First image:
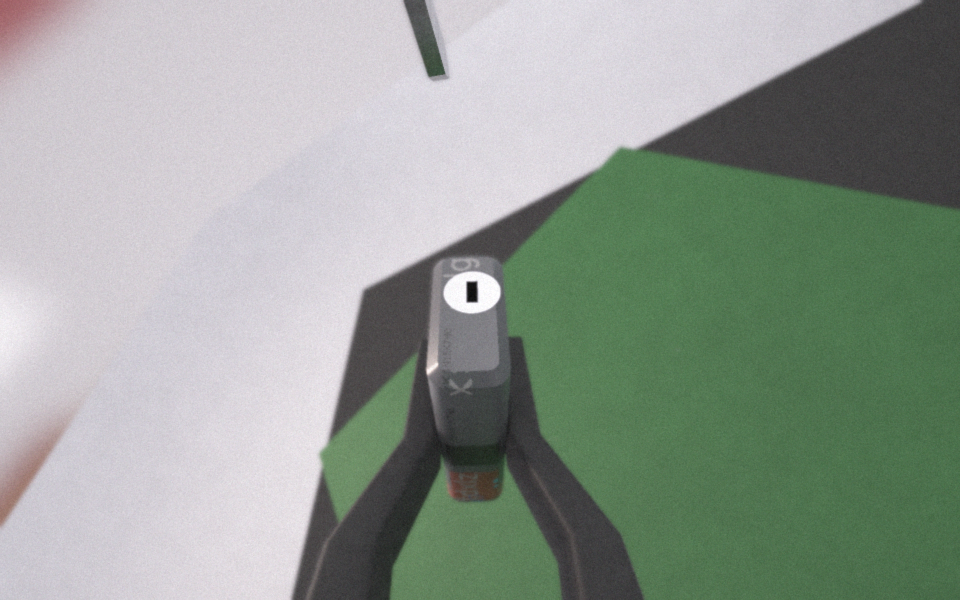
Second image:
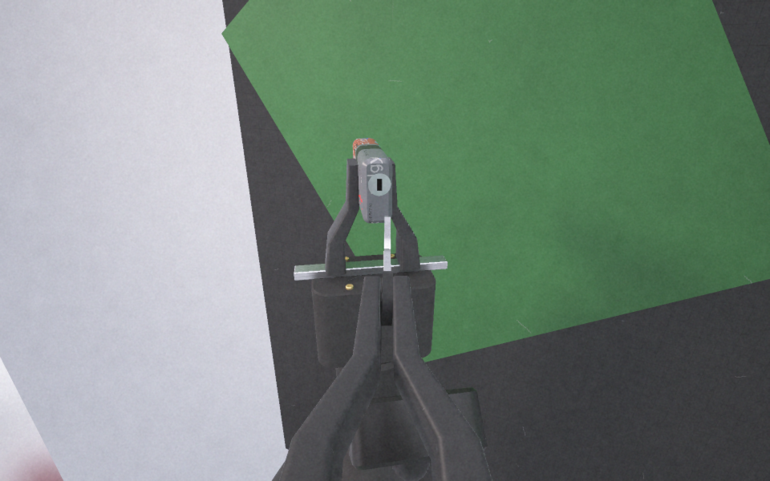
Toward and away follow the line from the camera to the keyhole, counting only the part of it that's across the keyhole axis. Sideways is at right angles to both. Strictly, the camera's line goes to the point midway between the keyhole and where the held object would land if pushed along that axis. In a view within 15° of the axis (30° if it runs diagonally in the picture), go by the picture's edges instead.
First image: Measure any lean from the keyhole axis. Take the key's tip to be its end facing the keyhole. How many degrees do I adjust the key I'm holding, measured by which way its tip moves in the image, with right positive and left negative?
-9.5°
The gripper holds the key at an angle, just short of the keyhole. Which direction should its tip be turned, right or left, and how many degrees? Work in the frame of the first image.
Left, 9.5 degrees
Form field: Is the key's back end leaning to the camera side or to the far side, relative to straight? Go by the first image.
The back end leans 21.2° to the camera side.
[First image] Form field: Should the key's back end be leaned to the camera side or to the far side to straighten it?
The back end should be leaned 21.2° to the far side.
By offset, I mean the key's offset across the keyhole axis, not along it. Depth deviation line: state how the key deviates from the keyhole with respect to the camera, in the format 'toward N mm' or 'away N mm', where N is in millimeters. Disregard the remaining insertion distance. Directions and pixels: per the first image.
toward 0.7 mm
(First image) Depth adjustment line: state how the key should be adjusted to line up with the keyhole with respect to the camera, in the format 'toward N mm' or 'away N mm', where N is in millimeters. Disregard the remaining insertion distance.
away 0.7 mm
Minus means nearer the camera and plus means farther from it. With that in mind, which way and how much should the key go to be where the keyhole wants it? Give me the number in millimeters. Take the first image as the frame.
+0.7 mm
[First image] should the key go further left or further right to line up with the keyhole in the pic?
further right
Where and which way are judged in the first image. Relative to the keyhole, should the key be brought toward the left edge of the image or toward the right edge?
It should be brought toward the right edge.
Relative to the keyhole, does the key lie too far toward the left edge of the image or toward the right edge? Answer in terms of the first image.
It lies too far toward the left edge.
